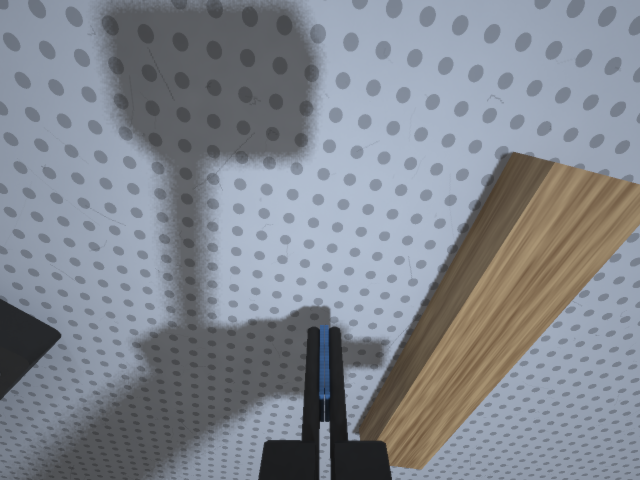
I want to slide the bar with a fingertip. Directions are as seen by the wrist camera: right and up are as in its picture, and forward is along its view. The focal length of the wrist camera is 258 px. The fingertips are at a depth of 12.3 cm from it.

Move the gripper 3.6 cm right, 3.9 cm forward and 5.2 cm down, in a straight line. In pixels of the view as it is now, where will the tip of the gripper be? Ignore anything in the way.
(381, 398)

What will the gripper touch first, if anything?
The bar

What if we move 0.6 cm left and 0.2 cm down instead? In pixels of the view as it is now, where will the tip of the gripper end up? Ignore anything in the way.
(312, 343)

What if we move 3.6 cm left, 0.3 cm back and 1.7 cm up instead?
(246, 303)
